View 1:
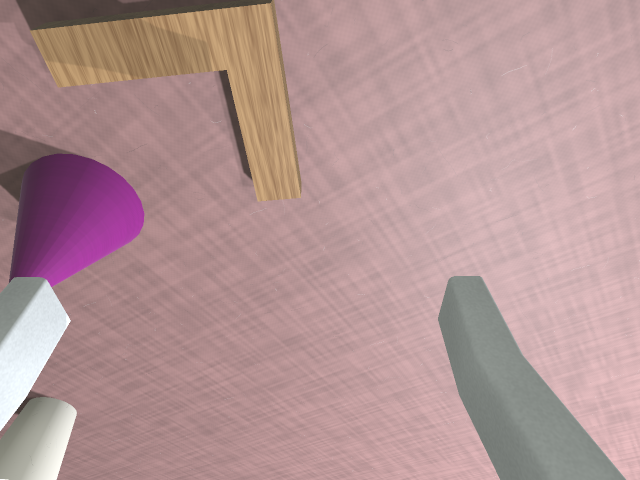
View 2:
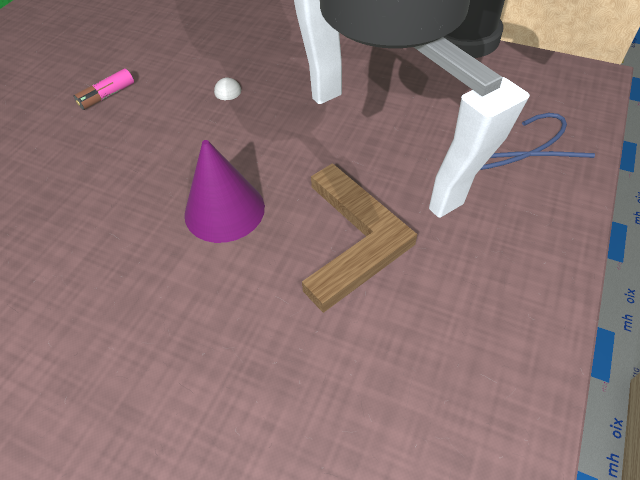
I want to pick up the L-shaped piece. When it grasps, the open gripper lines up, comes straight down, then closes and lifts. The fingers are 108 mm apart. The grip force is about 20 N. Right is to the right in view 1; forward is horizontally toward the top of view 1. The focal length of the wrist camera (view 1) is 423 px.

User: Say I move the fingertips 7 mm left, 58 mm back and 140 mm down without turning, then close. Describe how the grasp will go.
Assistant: It's held firmly, and lifts cleanly.

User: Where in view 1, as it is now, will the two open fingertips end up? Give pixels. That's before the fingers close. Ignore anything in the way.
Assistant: (191, 196) and (364, 195)

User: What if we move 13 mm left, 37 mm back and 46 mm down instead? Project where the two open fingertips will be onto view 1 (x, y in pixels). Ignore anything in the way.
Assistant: (115, 279) and (372, 278)
